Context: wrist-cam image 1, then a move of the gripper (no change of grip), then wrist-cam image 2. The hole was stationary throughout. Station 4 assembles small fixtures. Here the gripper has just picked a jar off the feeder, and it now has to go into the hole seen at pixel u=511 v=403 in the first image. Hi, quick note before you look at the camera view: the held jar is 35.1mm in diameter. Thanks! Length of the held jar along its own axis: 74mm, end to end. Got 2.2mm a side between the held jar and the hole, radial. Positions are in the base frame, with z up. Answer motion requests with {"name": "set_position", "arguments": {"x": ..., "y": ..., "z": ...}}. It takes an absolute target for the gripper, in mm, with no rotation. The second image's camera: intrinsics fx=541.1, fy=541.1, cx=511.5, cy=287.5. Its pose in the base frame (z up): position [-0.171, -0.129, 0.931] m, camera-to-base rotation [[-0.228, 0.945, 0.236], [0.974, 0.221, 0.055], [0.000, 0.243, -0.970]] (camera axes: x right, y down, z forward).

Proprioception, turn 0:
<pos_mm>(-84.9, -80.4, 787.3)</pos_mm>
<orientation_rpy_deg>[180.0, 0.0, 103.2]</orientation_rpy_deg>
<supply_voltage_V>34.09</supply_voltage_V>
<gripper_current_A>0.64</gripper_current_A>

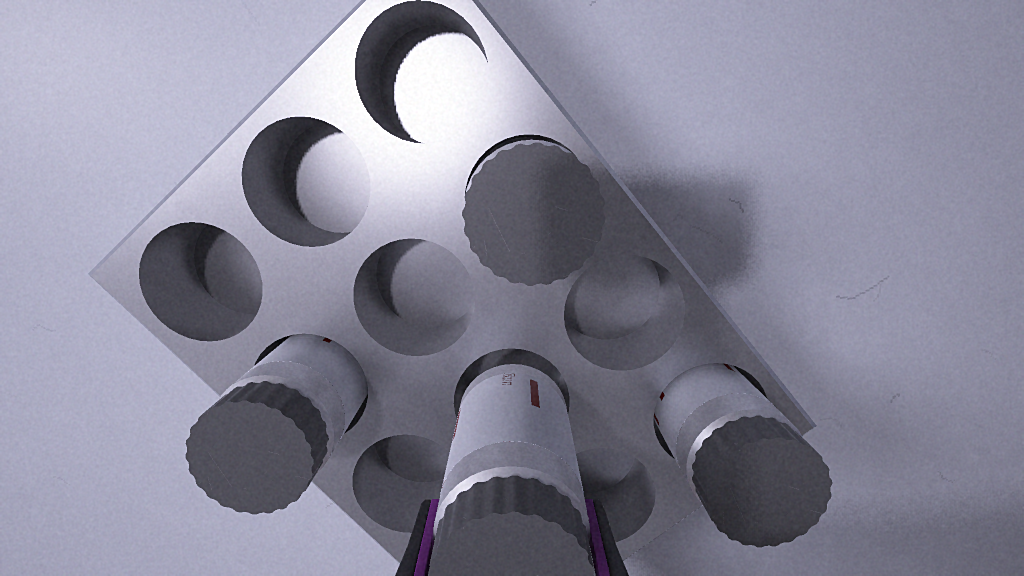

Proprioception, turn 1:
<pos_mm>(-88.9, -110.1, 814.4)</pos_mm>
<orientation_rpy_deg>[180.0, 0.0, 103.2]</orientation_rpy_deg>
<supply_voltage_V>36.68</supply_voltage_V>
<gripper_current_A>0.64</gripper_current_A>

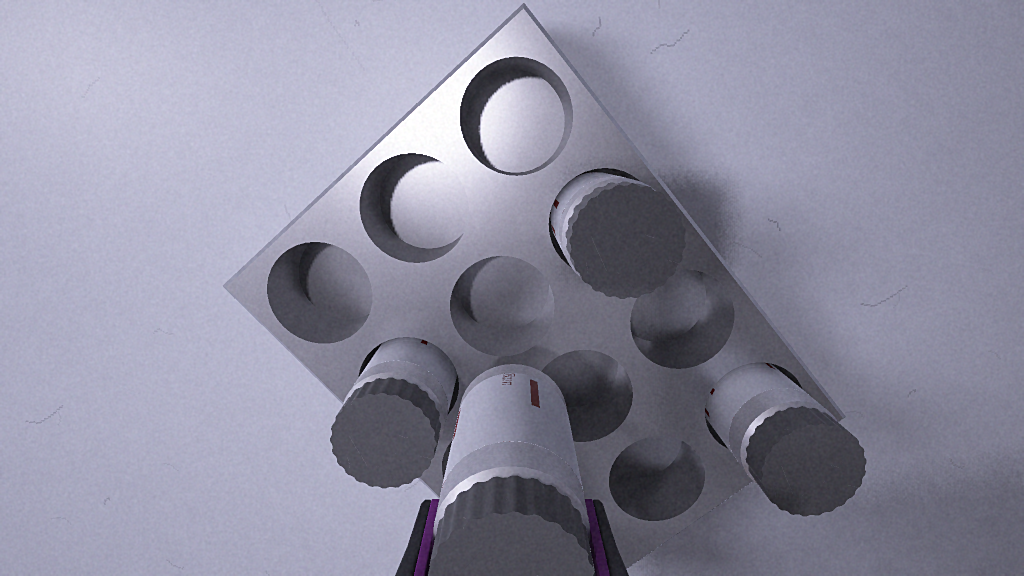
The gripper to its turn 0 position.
{"name": "set_position", "arguments": {"x": -84.9, "y": -80.4, "z": 787.3}}

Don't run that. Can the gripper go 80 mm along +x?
{"name": "set_position", "arguments": {"x": -8.9, "y": -110.1, "z": 814.4}}
